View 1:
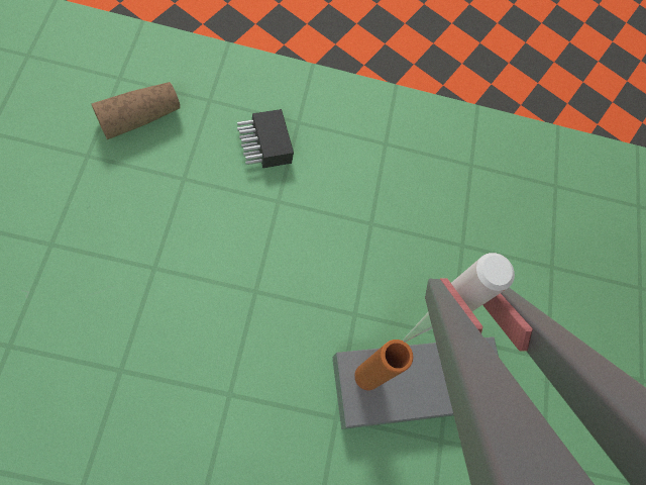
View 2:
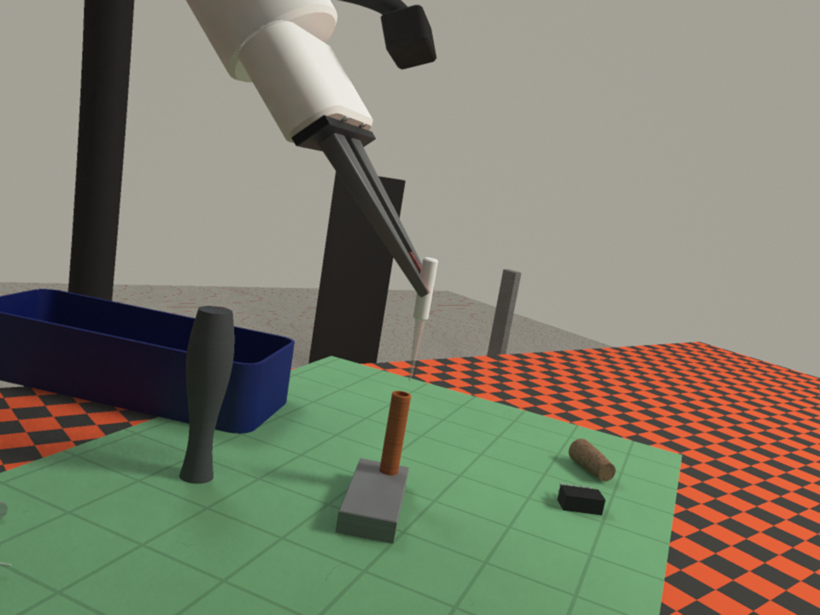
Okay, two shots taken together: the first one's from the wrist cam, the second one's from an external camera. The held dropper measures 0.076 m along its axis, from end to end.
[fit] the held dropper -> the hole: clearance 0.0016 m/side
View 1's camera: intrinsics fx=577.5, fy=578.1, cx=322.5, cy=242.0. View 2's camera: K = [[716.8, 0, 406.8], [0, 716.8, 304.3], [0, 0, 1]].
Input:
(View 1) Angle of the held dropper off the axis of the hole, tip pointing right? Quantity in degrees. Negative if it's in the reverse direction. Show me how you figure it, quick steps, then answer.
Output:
Tip at [404, 340]
50 mm back along its center line: [455, 301]
If it were straight, that would be at [453, 302]
The difference has a component of 2.1 px right
At about 3.58 px/mm, that's 2.1 / 3.58 = 0.6 mm
Its tail end leans asin(0.6 / 50) = 1° that way, so its tip points left
=> -1

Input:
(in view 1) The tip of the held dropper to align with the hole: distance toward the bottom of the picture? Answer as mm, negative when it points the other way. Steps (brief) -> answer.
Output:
Tip at [404, 340], hole at [397, 355]
Gap along the axis ≈ 9.0 mm
Pushed straight in, it lands at [397, 345]
Its miss has a component of 9.8 px toward the top of the picture
Scale that way ≈ 2.77 px/mm
Offset = 9.8 / 2.77 = 3.5 mm
=> 3.5

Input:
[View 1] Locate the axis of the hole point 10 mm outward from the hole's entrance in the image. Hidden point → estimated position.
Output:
[404, 350]

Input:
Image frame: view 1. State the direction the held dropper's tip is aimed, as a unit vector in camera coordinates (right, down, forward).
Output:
[-0.15, 0.37, 0.92]

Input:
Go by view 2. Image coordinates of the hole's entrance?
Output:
[401, 393]

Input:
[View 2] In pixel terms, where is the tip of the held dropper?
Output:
[409, 381]

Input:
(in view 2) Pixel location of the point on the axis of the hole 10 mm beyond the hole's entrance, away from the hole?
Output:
[404, 378]

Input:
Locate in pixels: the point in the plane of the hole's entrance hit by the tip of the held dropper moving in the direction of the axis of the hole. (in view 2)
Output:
[407, 395]

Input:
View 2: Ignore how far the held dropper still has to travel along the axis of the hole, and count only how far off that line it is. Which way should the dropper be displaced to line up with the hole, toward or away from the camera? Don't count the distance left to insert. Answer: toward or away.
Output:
away

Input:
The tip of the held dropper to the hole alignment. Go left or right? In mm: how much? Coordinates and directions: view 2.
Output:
Left, 3.5 mm
